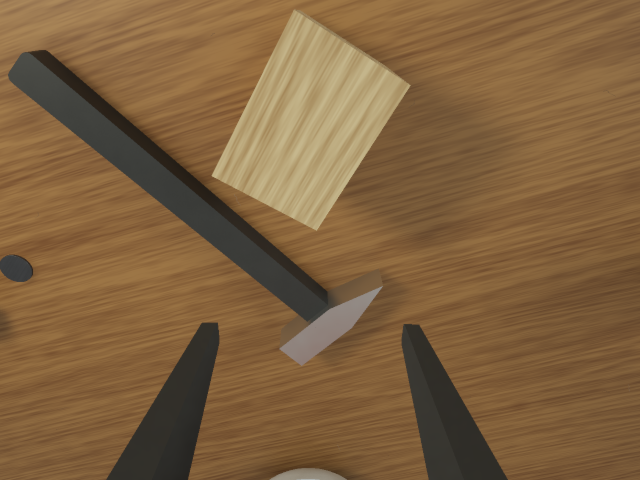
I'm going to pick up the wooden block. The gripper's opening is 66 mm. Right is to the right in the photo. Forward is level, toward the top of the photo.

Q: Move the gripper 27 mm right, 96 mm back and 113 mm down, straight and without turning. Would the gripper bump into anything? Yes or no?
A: No

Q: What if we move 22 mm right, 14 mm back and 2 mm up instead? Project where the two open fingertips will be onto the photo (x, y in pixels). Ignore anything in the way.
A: (280, 363) and (458, 365)

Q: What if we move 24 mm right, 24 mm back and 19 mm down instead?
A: (291, 346) and (446, 348)
